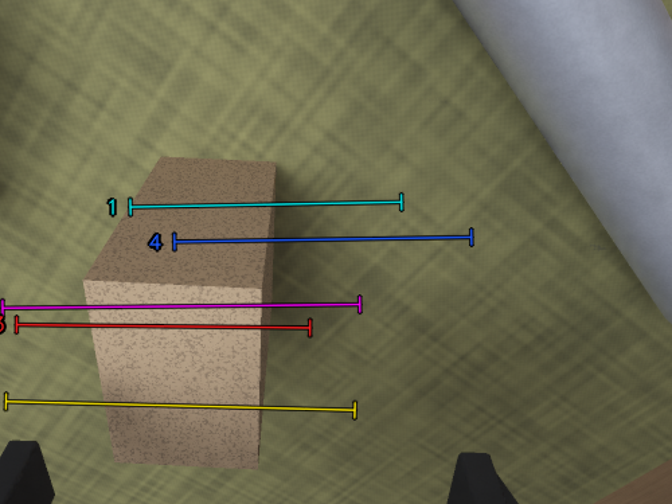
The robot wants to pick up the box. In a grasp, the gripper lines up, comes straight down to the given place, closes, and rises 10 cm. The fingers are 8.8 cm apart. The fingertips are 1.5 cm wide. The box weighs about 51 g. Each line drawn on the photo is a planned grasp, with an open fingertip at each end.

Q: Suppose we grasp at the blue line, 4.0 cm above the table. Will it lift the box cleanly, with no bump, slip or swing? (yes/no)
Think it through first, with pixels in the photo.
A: Open fingertips: [174, 241] and [471, 237]
Way in: a finger hits the box at [134, 292].
Answer: no
